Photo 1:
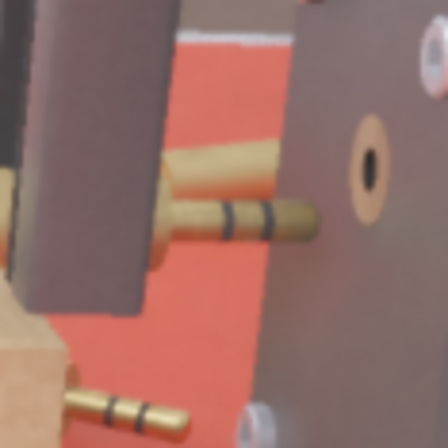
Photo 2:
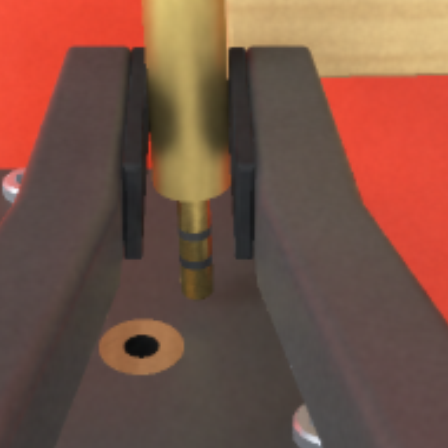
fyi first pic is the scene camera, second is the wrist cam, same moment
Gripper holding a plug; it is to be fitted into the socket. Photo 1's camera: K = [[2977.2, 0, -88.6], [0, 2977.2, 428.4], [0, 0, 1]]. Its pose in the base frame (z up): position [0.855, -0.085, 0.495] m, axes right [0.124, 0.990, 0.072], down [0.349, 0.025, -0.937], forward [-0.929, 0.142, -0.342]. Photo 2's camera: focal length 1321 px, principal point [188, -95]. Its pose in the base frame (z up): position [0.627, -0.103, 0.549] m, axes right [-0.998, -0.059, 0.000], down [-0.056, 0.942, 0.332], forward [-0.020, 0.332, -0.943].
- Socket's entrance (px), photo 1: [369, 169]
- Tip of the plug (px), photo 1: [314, 221]
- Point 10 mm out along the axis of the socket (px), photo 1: [252, 167]
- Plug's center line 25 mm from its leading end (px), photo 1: [27, 220]
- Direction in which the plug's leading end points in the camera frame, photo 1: [0.97, -0.01, 0.24]
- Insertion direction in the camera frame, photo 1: [0.98, 0.00, 0.20]
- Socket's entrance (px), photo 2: [141, 346]
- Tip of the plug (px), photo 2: [197, 293]
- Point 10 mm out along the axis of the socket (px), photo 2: [140, 264]
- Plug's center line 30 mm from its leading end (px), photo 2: [185, 40]
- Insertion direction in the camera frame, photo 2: [0.00, 0.94, 0.33]
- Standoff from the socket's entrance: 2.0 mm
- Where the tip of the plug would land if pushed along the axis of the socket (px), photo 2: [197, 309]
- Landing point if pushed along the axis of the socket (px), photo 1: [338, 222]
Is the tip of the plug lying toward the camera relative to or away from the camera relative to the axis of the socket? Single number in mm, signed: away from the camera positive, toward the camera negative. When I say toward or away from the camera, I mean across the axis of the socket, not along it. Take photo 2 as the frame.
6.1
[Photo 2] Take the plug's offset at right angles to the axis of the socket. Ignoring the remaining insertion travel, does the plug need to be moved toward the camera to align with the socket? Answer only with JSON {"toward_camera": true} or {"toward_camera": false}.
{"toward_camera": true}
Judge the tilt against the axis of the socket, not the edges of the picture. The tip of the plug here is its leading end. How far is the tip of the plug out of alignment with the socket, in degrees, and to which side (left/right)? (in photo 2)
3 degrees, right
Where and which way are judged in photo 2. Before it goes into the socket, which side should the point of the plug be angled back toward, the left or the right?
It should be angled back toward the left.
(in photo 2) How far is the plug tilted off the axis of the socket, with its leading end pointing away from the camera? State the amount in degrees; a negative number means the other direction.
0
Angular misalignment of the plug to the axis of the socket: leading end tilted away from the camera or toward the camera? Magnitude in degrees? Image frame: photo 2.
0°
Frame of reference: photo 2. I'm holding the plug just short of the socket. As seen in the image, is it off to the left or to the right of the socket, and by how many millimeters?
To the right, 6.0 mm
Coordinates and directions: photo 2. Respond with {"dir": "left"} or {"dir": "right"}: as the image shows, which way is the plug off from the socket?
{"dir": "right"}
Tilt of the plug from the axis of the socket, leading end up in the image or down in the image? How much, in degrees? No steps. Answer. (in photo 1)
Up, 1°
